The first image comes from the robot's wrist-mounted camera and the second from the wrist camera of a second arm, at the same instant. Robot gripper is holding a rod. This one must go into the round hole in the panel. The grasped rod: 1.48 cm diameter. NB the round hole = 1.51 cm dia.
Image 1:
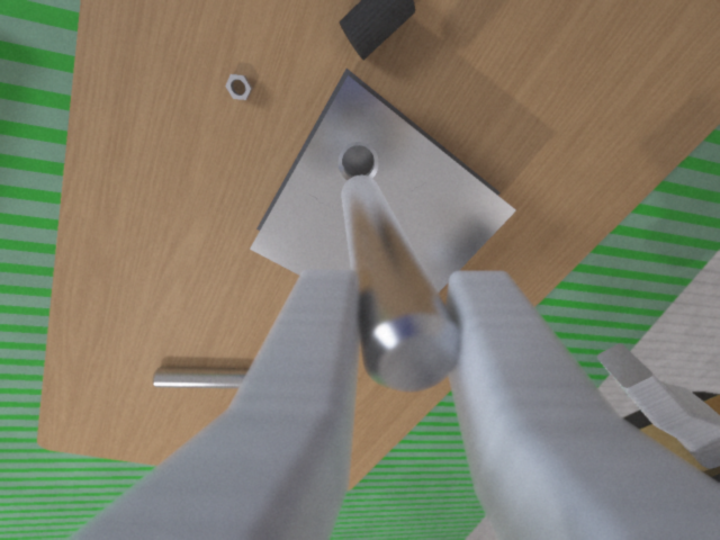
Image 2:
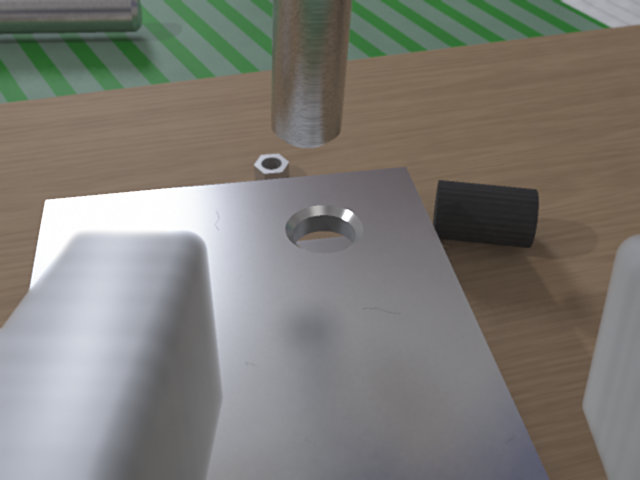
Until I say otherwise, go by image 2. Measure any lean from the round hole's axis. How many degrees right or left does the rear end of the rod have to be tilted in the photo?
3° left.

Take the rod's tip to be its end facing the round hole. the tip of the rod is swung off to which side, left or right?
left

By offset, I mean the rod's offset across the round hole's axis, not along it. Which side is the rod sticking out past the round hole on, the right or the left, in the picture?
left

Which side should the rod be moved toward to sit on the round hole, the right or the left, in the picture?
right

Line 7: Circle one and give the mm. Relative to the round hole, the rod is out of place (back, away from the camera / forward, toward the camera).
Forward, toward the camera, 4 mm

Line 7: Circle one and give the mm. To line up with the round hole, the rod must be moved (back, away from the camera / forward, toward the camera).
Back, away from the camera, 4 mm

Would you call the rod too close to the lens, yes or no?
Yes
